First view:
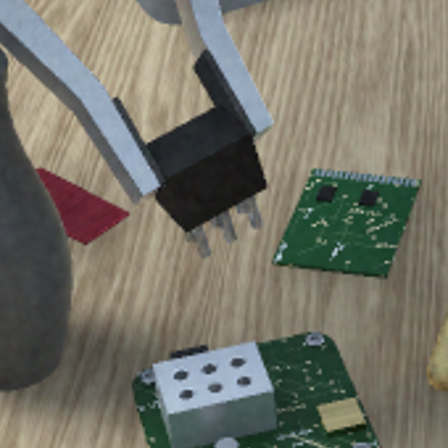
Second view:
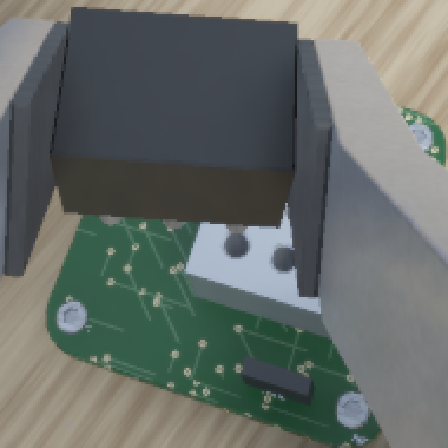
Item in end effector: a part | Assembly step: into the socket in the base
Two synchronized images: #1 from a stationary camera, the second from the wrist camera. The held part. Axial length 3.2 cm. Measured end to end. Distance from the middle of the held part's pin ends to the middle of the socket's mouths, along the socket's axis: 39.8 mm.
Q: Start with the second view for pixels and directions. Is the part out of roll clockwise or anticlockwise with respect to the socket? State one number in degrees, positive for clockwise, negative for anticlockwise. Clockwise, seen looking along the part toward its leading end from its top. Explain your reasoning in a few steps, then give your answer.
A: Across its leading end, its midline runs from (106, 181) to (246, 191)
Matched to the socket, that would run from (111, 163) to (243, 209)
So it's rolled about 15° anticlockwise
Answer: -15
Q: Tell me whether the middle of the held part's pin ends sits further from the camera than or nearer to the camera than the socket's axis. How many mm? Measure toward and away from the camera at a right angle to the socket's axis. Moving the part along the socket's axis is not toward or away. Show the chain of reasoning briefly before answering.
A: The second view: leading end at (176, 186), socket at (290, 233)
The first view: leading end at (224, 231), socket at (212, 377)
Let g be the gap along the axis, d the offset away from the second view's camera, and s the offset to the right in the second view
s ≈ -13.5 mm
In the second view it looks 8.7 mm out along the axis: 0.32 g + 0.94 d + 0.11 s = 8.7
In the first view it looks 37.4 mm out along the axis: 0.75 g - 0.48 d - 0.45 s = 37.4
Solving: g = 40.0 mm, d = -2.8 mm
Answer: Nearer, 2.8 mm
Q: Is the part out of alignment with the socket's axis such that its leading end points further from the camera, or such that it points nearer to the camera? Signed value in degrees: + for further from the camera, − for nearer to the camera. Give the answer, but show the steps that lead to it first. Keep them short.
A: If it were straight, the part would be seen about 23° from end-on
It's seen about 19° from end-on
Its top leans 23 - 19 = 4° nearer to the camera, so its leading end points further from the camera
Answer: 4
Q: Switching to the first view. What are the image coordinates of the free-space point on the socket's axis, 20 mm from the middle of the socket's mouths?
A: (205, 320)
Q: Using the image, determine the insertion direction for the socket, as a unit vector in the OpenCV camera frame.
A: [0.08, 0.85, 0.52]
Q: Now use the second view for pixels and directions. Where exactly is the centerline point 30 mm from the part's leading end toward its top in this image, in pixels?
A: (178, 92)
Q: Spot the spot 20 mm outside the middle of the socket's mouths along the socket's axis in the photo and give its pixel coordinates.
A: (280, 188)
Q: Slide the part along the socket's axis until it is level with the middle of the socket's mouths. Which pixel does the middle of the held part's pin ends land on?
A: (215, 278)
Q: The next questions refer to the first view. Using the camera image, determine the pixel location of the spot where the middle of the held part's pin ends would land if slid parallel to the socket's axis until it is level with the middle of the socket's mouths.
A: (237, 346)
